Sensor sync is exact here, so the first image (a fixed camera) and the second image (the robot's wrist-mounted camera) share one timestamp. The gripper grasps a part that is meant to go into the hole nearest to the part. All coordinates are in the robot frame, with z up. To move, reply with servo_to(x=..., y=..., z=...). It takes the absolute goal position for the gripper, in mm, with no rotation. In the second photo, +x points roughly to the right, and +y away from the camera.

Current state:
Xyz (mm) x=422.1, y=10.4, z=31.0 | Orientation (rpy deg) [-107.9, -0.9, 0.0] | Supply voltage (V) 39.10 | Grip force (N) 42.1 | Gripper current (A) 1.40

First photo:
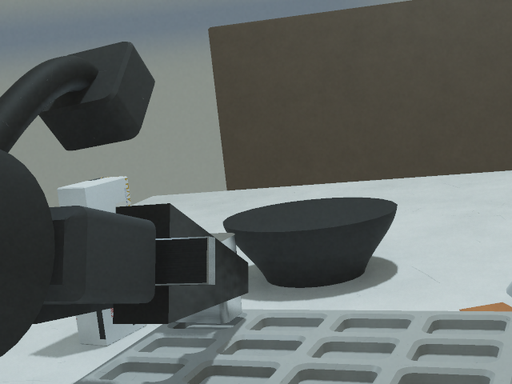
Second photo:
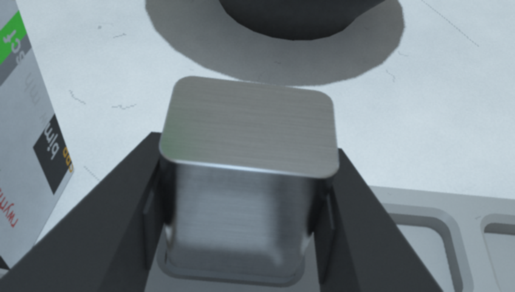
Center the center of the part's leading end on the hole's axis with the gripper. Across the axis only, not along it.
servo_to(x=421.6, y=11.4, z=31.0)
